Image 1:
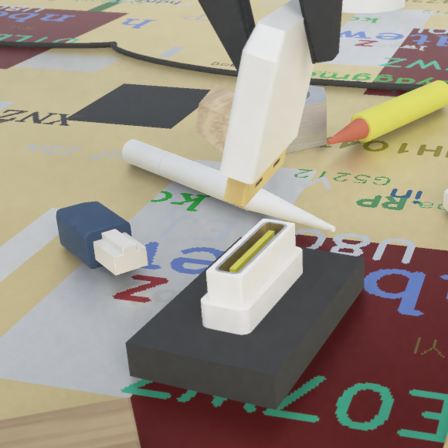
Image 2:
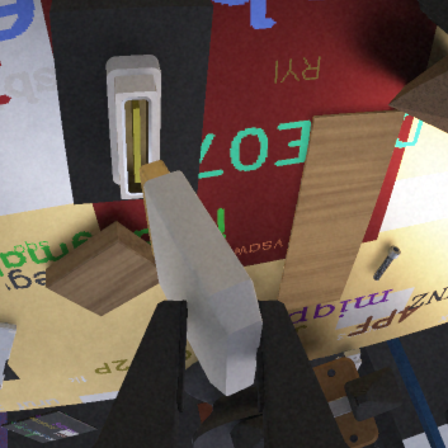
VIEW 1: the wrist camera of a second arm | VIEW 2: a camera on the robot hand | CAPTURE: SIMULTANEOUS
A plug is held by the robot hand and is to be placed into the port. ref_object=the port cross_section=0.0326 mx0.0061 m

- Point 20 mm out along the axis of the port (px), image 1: (249, 179)
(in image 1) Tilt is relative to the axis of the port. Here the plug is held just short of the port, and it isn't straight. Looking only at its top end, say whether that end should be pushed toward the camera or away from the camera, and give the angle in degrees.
Away from the camera, 6°
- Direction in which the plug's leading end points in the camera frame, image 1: [-0.23, 0.81, 0.53]
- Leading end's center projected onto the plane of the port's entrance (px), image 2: (148, 156)
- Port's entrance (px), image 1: (252, 246)
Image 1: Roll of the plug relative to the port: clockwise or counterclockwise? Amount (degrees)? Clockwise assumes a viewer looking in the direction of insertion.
5° counterclockwise
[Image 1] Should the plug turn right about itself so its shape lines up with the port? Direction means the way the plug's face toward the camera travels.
No
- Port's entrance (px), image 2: (137, 149)
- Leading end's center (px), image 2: (156, 211)
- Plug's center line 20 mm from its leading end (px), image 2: (189, 270)
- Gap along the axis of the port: 21.1 mm
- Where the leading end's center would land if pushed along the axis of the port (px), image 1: (258, 252)
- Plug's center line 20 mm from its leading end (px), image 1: (269, 111)
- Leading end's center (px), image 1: (254, 180)
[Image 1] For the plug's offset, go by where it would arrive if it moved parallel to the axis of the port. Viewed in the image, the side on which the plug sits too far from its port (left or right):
Right
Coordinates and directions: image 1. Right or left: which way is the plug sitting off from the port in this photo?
right
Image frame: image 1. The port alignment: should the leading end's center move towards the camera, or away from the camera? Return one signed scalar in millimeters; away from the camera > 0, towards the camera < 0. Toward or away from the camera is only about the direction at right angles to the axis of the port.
+3.8
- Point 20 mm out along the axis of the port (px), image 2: (144, 200)
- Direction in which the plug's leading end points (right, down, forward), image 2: [-0.44, -0.65, 0.62]
